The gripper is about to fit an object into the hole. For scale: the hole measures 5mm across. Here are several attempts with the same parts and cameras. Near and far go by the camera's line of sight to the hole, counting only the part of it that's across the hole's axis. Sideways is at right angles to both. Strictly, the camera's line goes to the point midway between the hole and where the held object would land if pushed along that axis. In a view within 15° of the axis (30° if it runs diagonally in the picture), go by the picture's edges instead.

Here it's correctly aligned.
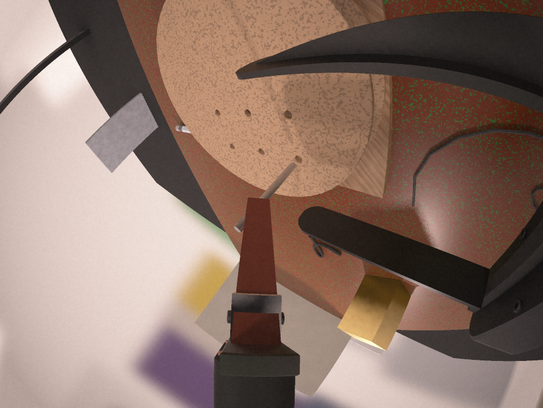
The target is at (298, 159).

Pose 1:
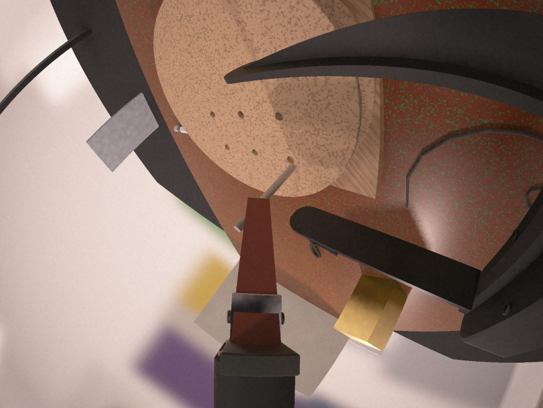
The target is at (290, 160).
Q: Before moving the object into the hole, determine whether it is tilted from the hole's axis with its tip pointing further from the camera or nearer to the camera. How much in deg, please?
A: Further, 2 degrees

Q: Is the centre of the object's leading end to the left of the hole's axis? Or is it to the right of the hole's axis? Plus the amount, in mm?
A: Right, 4 mm

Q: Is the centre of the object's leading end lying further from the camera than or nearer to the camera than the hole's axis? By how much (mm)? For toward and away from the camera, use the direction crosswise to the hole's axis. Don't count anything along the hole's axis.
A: Nearer, 3 mm

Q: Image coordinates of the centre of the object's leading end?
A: (294, 165)

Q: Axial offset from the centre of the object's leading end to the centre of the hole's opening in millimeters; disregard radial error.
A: 3 mm

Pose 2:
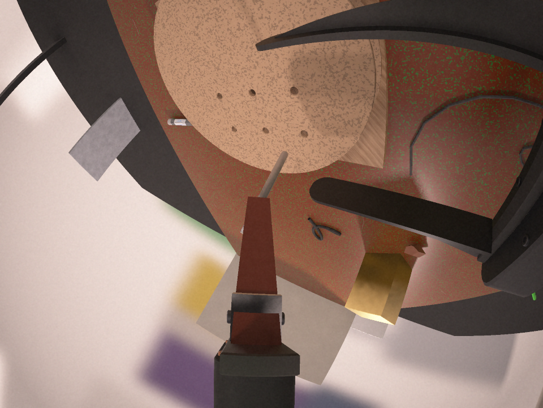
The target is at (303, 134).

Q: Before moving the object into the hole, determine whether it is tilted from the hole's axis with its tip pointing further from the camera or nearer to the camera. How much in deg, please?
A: Nearer, 7 degrees

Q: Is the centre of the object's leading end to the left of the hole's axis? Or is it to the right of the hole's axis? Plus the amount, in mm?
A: Left, 2 mm

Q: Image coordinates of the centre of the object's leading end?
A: (285, 151)

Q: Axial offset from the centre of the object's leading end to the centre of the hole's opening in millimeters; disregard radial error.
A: 20 mm

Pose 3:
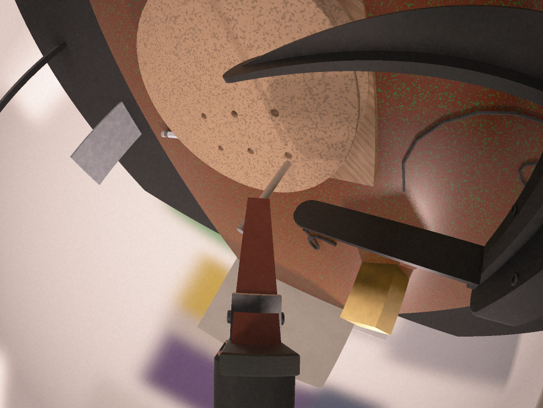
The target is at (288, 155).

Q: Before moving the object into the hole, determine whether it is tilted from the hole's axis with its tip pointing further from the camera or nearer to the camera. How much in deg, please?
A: Further, 2 degrees

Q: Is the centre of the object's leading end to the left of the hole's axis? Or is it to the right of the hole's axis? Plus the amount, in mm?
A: Right, 3 mm

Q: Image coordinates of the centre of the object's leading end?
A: (288, 162)

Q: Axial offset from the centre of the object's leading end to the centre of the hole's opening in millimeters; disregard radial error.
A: 4 mm

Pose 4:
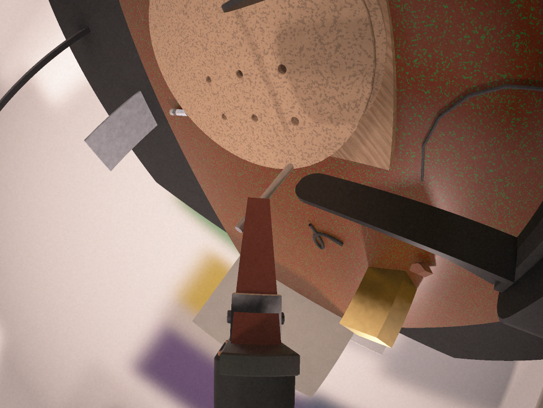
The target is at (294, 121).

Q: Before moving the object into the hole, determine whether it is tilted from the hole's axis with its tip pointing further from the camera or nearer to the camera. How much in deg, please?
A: Further, 4 degrees

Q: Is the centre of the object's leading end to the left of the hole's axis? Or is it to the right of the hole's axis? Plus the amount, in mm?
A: Right, 16 mm

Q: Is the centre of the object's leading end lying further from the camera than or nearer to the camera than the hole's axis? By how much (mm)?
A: Further, 21 mm

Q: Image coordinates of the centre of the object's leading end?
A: (291, 164)

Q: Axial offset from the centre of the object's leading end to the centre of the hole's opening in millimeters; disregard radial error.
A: 7 mm

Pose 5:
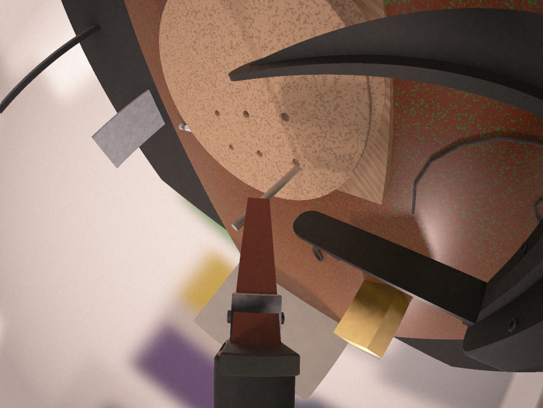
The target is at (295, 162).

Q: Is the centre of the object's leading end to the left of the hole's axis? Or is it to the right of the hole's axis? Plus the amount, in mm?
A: Right, 3 mm

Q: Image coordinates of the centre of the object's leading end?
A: (298, 166)

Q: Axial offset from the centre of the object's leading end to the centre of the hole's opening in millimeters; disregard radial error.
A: 1 mm

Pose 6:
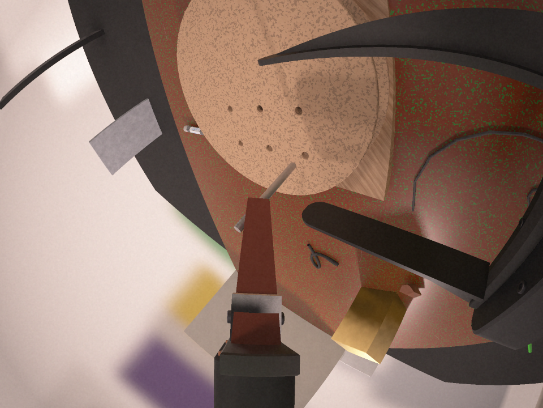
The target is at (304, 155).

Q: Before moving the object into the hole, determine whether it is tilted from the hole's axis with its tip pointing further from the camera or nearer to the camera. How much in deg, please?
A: Nearer, 3 degrees

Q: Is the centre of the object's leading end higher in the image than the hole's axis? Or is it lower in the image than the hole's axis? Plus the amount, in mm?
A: Higher, 1 mm

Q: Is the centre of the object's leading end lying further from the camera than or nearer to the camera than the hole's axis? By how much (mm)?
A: Nearer, 1 mm

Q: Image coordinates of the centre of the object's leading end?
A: (294, 163)

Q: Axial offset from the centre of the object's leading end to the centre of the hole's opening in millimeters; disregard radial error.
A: 12 mm

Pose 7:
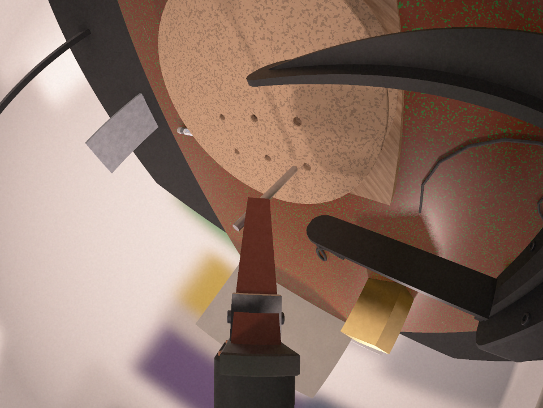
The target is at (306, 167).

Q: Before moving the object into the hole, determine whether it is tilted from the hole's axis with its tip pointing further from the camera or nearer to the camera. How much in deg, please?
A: Further, 2 degrees

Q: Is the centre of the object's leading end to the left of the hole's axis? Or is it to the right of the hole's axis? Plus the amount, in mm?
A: Left, 5 mm

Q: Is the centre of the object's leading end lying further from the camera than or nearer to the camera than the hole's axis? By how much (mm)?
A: Further, 4 mm

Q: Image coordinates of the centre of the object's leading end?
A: (295, 167)

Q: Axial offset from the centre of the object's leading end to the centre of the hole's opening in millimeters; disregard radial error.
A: 2 mm
